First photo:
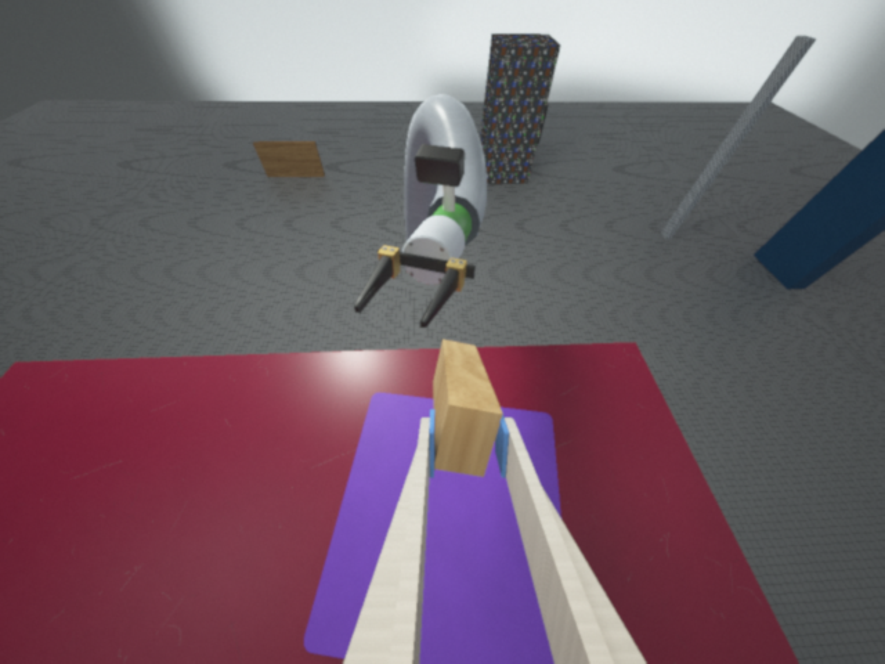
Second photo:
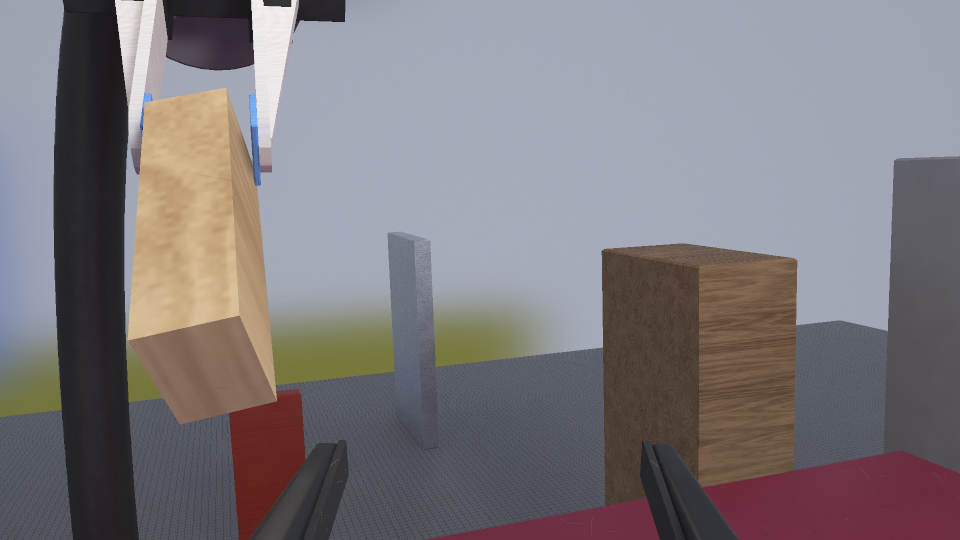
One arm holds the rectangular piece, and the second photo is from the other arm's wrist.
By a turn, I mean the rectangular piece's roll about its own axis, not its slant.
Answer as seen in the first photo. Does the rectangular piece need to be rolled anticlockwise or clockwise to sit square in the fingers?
Anticlockwise
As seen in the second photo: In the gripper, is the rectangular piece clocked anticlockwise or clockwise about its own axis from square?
Anticlockwise
